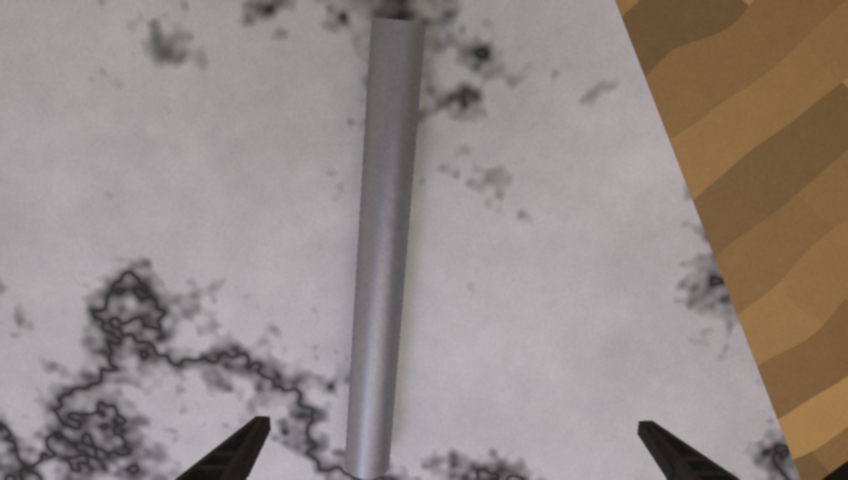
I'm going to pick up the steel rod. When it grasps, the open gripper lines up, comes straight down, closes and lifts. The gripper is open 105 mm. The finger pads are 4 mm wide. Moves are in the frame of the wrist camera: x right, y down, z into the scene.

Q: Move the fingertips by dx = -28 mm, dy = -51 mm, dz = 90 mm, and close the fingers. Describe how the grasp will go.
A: It's held firmly, and lifts cleanly.

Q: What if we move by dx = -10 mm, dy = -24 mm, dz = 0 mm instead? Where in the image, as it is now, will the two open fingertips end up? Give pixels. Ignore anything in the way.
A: [235, 340] and [601, 344]

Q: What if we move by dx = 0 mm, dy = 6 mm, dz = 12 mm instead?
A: [282, 427] and [621, 431]

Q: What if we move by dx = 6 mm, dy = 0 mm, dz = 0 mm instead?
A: [293, 422] and [659, 427]

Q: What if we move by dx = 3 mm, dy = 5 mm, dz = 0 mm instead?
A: [280, 442] and [646, 446]

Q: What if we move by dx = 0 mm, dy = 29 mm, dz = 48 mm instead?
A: [306, 458] and [587, 461]

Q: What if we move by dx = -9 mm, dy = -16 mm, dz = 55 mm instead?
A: [287, 334] and [558, 337]
